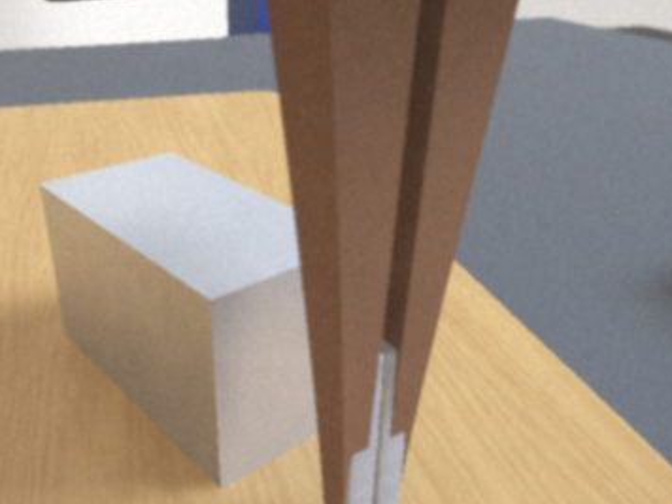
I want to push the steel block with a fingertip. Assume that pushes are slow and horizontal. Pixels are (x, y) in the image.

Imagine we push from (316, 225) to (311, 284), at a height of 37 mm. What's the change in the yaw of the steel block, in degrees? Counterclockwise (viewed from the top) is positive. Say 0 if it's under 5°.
-17
